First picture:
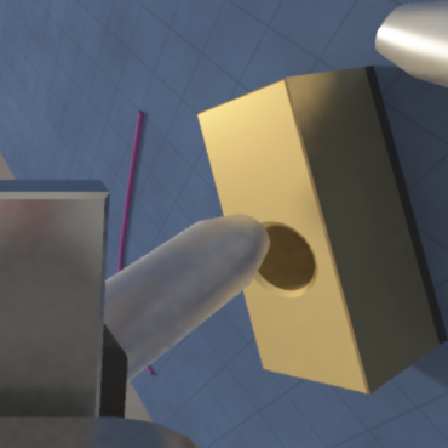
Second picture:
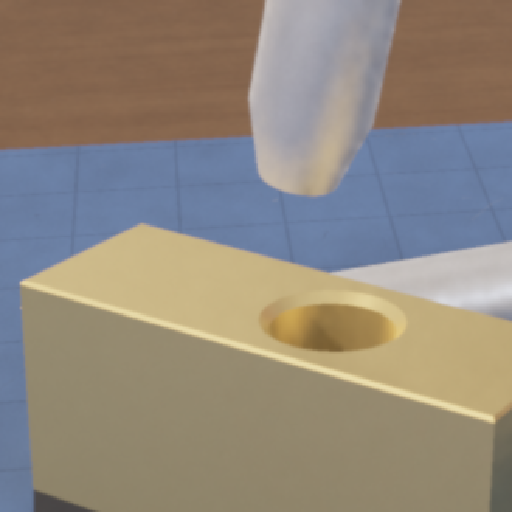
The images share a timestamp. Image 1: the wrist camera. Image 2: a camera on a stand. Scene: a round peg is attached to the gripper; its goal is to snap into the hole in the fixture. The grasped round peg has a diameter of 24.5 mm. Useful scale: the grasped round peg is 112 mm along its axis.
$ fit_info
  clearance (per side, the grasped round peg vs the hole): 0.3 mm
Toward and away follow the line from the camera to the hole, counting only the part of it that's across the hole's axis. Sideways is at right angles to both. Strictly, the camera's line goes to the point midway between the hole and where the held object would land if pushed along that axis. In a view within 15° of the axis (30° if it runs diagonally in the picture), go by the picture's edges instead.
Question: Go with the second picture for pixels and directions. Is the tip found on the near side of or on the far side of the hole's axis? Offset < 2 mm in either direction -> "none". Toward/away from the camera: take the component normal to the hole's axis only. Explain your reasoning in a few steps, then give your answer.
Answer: The second picture: tip at (298, 176), hole at (332, 320)
The first picture: tip at (246, 235), hole at (277, 259)
Let g be the gap along the axis, d the offset away from the second picture's camera, and s the offset to the right in the second picture
s ≈ -7.1 mm
In the second picture it looks 28.2 mm out along the axis: 0.91 g + 0.41 d = 28.2
In the first picture it looks 4.7 mm out along the axis: 0.63 g - 0.75 d - 0.19 s = 4.7
Solving: g = 23.9 mm, d = 15.6 mm
Answer: far side
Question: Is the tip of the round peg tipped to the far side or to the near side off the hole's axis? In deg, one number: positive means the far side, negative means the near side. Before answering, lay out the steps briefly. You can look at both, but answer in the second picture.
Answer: If it were straight, the round peg would be seen about 70° from end-on
It's seen about 64° from end-on
Its rear end leans 70 - 64 = 6° to the near side, so its tip points to the far side
Answer: 6
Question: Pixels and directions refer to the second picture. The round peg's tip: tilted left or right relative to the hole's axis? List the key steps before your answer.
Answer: Tip at (298, 176)
30 mm back along its center line: (326, 35)
If it were straight, that would be at (299, 27)
The difference has a component of 27.2 px right
At about 5.28 px/mm, that's 27.2 / 5.28 = 5.2 mm
Its rear end leans asin(5.2 / 30) = 10° that way, so its tip points left
Answer: left
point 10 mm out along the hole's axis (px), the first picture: (260, 266)
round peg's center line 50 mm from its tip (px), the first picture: (141, 310)
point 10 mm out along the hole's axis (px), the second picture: (333, 273)
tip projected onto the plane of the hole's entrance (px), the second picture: (297, 287)
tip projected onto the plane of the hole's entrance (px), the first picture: (291, 219)
